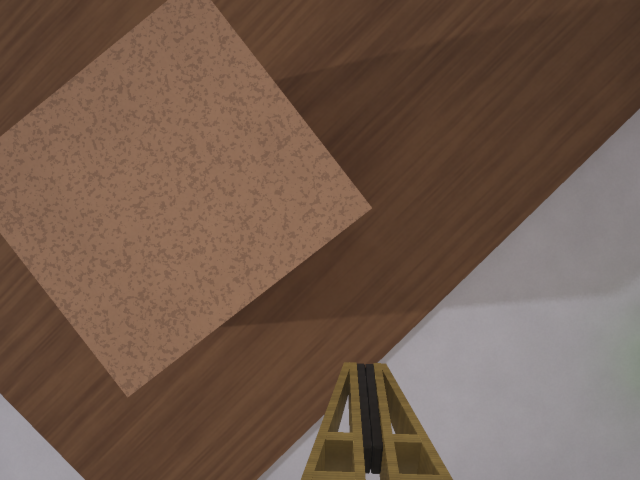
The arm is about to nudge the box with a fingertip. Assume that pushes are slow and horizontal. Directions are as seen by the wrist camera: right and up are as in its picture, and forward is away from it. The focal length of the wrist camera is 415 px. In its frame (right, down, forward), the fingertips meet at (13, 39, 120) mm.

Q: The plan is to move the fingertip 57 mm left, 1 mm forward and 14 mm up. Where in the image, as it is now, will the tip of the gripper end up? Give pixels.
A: (167, 326)

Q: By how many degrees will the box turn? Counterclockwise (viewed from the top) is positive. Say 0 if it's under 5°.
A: -17

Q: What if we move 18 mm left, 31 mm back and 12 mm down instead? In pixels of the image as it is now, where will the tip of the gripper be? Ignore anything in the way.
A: (296, 478)

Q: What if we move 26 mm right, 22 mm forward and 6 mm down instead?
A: (434, 372)

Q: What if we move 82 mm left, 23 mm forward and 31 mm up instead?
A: (118, 263)

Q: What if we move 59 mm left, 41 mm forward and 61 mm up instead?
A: (201, 182)

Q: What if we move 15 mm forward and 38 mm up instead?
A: (359, 243)

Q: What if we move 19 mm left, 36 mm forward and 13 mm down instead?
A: (304, 379)

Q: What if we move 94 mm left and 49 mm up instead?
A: (39, 205)
